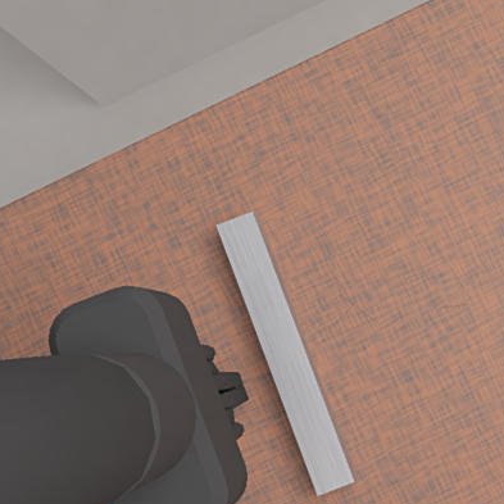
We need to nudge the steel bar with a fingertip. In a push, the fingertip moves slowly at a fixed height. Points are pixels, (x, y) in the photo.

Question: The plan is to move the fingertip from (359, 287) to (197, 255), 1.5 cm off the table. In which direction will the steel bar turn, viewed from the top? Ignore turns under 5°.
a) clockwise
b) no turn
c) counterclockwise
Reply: c
